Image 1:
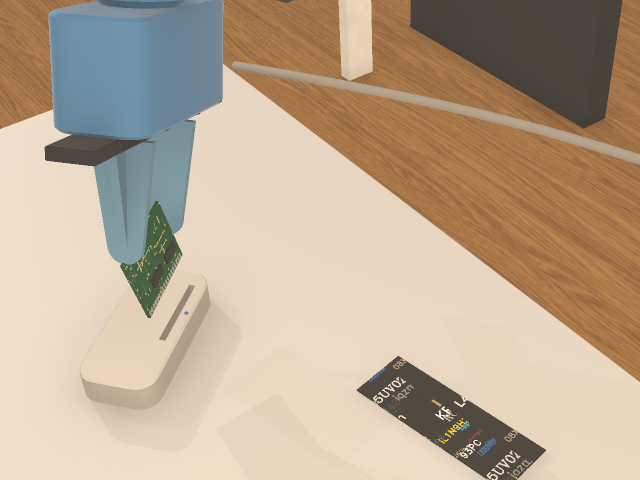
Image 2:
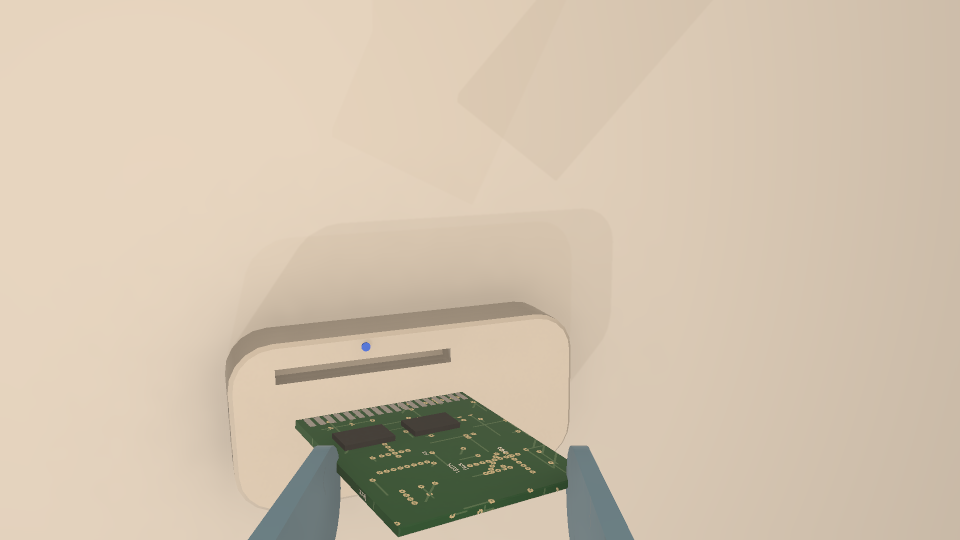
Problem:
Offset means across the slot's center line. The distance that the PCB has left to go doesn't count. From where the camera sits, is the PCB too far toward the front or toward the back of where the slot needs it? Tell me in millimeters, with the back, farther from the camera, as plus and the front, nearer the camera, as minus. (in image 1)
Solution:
+2.0 mm
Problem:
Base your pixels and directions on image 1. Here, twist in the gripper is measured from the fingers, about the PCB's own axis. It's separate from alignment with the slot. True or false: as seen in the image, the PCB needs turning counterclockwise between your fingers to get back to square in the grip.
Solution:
True
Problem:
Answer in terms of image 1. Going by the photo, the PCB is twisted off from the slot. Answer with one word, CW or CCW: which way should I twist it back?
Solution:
CCW
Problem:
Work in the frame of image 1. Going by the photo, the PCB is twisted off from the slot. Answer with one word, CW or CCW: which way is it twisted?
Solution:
CW
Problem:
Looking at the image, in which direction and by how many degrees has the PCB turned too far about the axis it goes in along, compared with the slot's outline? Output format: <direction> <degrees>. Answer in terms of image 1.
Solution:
clockwise 5
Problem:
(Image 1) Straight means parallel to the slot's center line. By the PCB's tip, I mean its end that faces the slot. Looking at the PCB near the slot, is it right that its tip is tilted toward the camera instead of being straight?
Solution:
No
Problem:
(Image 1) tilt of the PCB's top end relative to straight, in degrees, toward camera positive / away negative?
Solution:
+10°
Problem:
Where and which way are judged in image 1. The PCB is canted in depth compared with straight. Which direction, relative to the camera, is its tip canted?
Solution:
Away from the camera
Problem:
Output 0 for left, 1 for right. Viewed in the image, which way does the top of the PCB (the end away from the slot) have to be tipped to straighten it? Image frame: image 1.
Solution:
1
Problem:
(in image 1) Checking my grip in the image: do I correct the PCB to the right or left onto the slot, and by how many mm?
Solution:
Right, 3.3 mm
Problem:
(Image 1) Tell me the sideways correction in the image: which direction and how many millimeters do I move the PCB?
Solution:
Right, 3.3 mm
